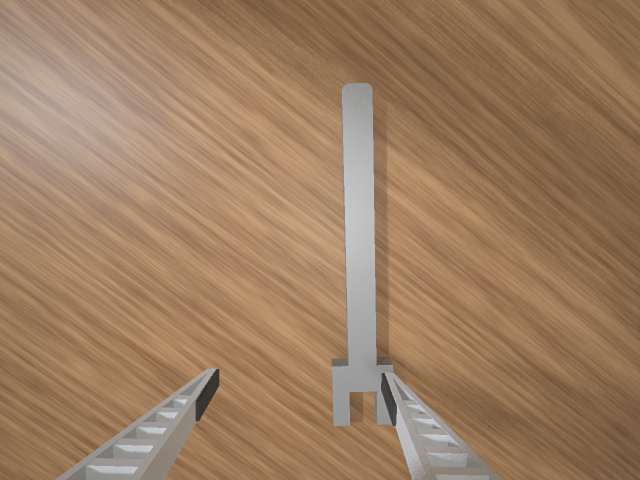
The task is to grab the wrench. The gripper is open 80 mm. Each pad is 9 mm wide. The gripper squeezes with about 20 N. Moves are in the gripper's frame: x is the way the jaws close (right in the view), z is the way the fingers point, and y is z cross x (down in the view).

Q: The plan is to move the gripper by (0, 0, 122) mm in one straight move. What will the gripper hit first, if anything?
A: The wrench

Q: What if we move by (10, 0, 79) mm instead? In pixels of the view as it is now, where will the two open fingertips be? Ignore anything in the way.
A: (268, 319) and (375, 322)

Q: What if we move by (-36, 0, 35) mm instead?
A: (179, 344) and (311, 347)
